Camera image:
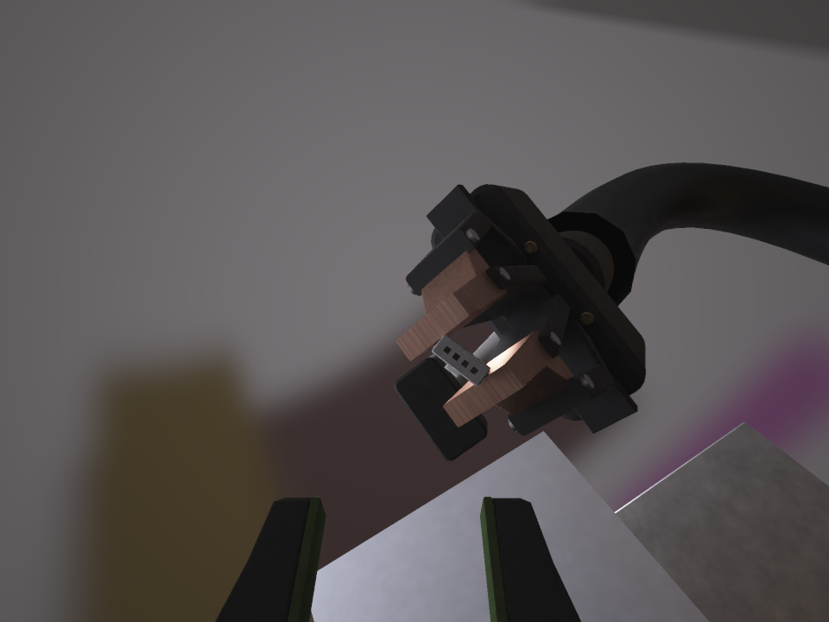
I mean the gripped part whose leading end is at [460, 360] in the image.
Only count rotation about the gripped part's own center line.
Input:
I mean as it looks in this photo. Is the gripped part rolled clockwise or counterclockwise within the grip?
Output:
Counterclockwise
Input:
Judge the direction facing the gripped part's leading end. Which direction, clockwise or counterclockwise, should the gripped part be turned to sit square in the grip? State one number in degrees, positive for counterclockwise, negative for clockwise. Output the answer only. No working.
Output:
-16.1
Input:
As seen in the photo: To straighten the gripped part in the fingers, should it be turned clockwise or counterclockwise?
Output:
Clockwise
